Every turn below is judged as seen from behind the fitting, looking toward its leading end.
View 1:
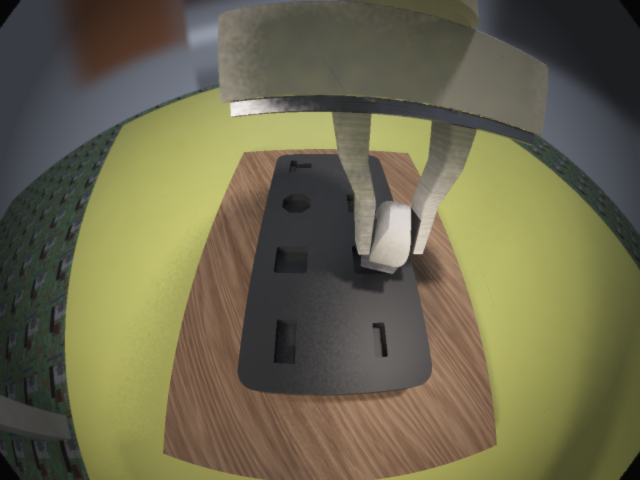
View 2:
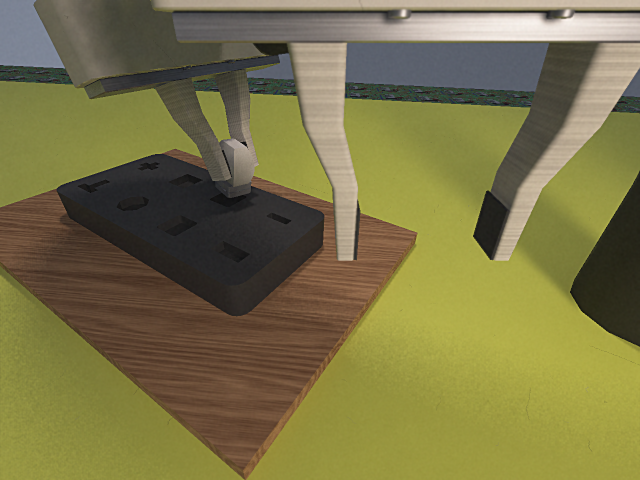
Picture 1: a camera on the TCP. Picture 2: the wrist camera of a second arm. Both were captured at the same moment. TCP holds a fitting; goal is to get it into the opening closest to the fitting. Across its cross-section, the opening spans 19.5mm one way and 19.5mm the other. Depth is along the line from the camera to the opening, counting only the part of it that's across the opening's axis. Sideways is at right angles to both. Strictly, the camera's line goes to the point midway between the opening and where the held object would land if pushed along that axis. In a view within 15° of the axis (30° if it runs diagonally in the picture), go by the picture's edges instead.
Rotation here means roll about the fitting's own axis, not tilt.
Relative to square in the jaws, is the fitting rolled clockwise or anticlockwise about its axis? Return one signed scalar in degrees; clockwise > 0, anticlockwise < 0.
14
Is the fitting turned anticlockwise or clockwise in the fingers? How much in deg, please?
clockwise, 14°
